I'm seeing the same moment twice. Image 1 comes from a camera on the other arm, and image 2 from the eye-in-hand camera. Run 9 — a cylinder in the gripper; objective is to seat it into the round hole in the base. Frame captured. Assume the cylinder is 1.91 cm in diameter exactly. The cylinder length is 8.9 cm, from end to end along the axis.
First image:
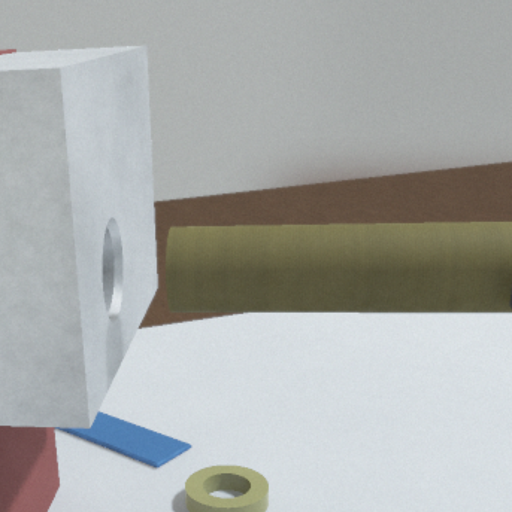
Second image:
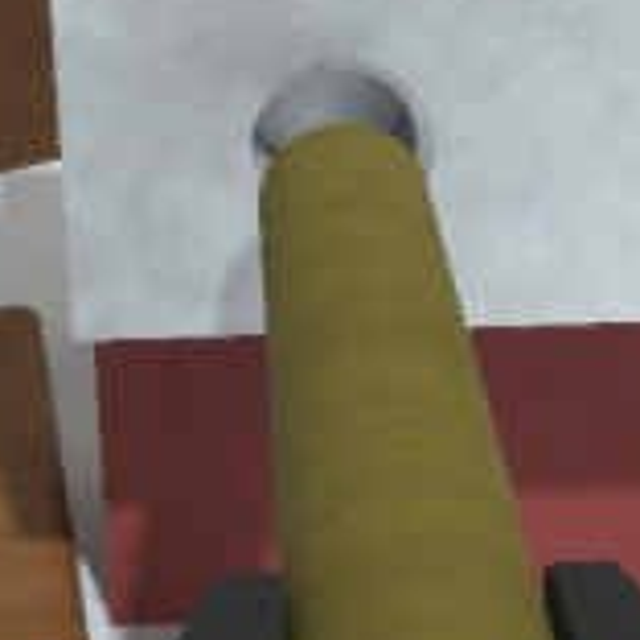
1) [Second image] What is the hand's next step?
It's lined up and straight, so guide it straight in.
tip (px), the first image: [171, 269]
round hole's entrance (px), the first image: [113, 270]
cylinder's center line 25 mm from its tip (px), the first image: [285, 269]
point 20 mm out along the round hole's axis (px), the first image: [201, 269]
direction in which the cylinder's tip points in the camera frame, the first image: [-0.98, -0.02, 0.19]
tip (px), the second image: [343, 202]
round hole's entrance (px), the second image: [335, 152]
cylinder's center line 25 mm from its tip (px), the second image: [362, 315]
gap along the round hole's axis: 13.4 mm
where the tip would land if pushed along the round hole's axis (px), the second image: [334, 152]
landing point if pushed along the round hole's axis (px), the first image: [113, 270]
